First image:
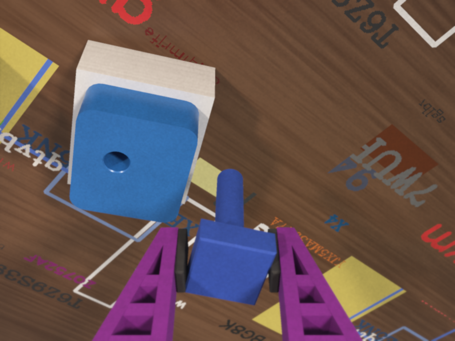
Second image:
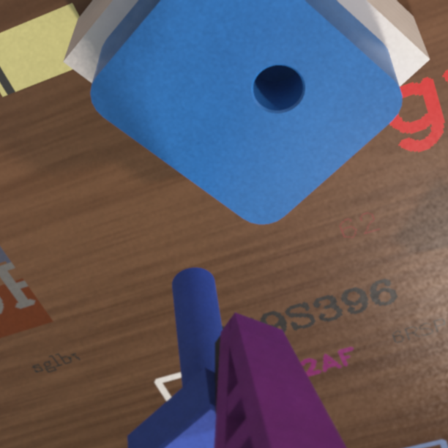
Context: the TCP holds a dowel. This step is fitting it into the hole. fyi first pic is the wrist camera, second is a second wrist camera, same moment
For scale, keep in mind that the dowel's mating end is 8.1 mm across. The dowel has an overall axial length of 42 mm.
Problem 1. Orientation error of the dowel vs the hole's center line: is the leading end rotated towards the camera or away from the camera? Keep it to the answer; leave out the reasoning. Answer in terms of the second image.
towards

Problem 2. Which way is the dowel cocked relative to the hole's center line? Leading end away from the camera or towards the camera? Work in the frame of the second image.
towards

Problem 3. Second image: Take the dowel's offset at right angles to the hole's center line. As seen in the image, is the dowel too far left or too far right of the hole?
Too far left

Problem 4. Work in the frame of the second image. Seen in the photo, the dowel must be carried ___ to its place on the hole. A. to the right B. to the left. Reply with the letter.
A
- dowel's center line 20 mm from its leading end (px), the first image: (229, 218)
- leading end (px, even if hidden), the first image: (230, 178)
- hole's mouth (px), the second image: (278, 89)
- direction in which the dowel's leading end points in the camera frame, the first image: [0.01, -0.56, 0.83]

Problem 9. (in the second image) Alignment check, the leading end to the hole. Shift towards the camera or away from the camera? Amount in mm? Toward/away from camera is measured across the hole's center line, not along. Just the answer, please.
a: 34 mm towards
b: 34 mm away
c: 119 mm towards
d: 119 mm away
a

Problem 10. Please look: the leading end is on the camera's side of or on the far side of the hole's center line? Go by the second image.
far side
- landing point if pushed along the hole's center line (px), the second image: (195, 247)
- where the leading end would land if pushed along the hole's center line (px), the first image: (229, 156)
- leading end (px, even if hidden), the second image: (193, 281)
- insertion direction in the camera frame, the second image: [0.02, -0.64, 0.77]
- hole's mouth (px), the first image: (116, 162)

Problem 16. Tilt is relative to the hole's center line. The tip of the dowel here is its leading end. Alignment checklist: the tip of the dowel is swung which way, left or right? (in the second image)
left
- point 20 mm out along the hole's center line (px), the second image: (282, 149)
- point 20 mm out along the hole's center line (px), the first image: (107, 204)
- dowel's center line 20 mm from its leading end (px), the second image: (203, 358)
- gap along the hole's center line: 11 mm

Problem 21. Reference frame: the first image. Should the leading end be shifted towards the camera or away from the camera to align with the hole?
away

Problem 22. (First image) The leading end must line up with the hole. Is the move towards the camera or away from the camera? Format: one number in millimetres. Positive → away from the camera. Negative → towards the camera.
8
